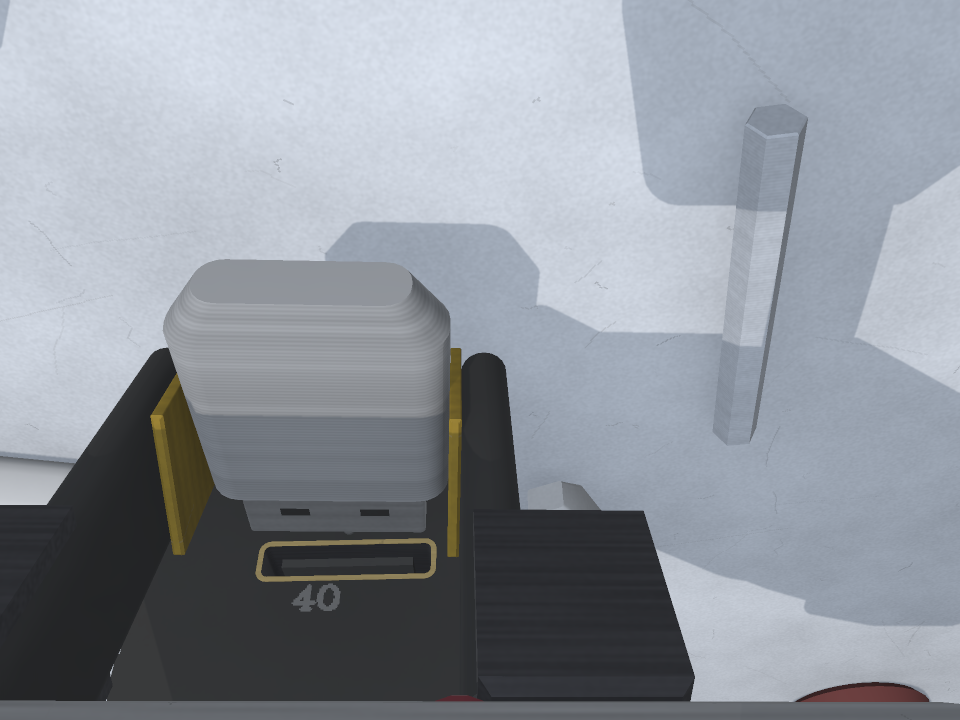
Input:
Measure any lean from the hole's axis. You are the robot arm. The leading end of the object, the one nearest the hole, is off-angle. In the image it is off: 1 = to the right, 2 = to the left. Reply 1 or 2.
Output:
2
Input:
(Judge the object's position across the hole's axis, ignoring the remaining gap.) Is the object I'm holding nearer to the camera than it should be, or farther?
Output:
It's farther than it should be.
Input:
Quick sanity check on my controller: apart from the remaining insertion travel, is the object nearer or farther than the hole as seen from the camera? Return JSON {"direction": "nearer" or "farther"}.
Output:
{"direction": "farther"}
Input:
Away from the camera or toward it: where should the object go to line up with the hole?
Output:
Toward it
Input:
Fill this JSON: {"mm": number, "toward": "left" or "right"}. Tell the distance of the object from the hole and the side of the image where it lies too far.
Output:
{"mm": 0.7, "toward": "right"}
